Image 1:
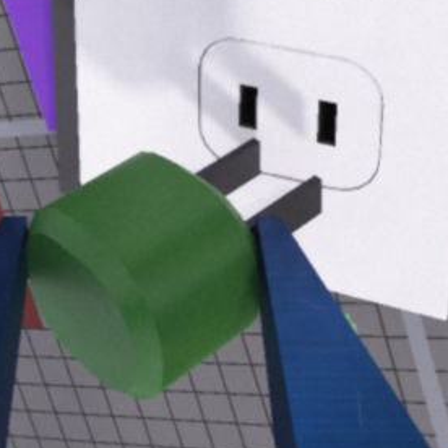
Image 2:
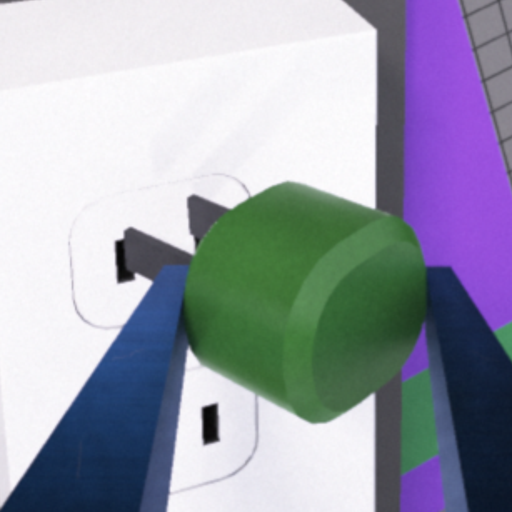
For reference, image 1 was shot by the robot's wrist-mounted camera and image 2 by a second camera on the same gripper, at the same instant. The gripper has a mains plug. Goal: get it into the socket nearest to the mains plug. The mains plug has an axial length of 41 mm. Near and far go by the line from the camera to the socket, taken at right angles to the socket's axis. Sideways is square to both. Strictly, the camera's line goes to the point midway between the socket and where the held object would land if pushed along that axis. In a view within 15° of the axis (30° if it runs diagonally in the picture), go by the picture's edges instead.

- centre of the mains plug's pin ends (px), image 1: (288, 173)
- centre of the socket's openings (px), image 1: (287, 115)
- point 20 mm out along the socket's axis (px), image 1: (249, 187)
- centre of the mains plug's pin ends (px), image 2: (159, 229)
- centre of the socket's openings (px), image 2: (164, 252)
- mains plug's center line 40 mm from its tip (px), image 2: (364, 321)
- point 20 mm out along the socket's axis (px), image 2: (200, 325)
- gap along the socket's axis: 4.8 mm
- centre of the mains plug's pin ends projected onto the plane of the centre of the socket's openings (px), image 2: (151, 214)
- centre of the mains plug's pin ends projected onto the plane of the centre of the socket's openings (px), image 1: (296, 156)
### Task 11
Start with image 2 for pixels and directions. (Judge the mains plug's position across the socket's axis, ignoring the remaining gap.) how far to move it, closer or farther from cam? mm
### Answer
farther, 7.3 mm
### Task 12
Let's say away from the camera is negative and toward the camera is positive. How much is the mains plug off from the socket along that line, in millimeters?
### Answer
+7.3 mm
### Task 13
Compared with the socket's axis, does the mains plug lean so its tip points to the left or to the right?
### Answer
left
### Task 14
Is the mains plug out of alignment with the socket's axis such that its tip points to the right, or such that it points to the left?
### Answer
left
